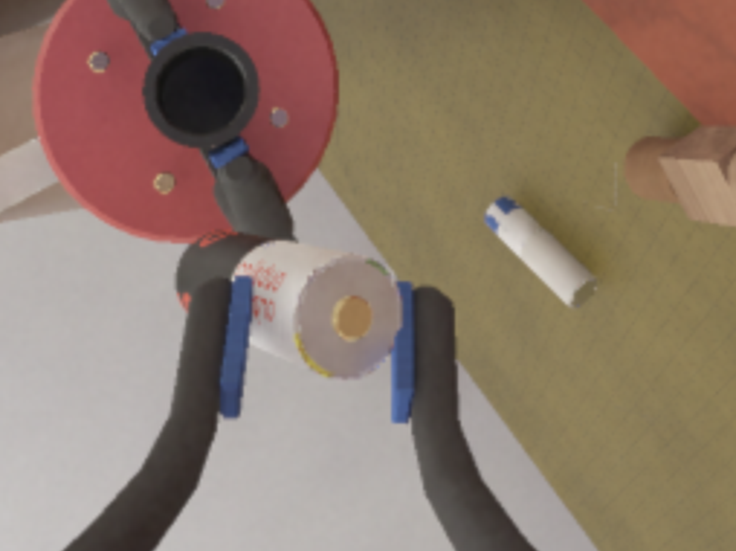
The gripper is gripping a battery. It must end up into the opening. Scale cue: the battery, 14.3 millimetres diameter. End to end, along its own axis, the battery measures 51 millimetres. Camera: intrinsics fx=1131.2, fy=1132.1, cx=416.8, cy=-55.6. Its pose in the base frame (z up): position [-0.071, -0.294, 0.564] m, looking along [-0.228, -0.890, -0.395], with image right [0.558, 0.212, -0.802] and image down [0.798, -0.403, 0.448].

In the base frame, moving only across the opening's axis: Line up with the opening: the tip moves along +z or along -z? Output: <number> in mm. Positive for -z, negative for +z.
11.9
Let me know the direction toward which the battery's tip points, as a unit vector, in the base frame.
[-0.33, -0.94, 0.10]
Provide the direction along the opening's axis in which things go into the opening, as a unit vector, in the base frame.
[-0.18, -0.97, -0.16]
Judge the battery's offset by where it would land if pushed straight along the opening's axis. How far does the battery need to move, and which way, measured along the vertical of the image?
29.6 mm toward the top
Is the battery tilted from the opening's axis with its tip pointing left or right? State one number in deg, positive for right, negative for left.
-17.2
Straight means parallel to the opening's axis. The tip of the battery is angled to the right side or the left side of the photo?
It is angled to the left side.
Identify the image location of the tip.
(219, 276)
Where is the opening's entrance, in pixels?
(201, 89)
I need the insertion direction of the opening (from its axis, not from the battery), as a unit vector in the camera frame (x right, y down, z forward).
[-0.18, 0.18, 0.97]
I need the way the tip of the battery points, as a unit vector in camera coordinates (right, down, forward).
[-0.46, 0.16, 0.87]
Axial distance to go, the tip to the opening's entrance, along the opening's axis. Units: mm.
Hard to tell when looking along the axis: roughly 8 to 29 mm. A side view would help.
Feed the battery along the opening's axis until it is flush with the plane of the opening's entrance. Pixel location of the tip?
(218, 268)
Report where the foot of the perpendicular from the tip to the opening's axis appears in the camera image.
(201, 85)
